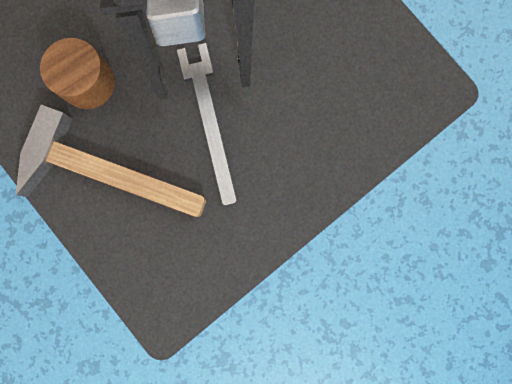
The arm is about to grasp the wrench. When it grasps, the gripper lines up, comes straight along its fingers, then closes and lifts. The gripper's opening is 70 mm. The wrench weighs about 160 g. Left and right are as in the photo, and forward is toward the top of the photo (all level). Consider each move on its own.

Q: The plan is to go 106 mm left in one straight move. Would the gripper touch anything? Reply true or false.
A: true

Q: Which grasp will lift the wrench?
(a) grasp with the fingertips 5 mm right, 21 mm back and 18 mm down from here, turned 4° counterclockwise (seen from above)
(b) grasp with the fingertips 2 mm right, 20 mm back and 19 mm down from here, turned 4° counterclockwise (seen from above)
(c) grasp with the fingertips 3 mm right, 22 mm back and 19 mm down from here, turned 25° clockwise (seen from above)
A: (b)

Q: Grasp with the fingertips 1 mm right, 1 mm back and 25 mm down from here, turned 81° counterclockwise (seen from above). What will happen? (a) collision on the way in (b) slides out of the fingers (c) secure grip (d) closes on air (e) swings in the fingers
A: a
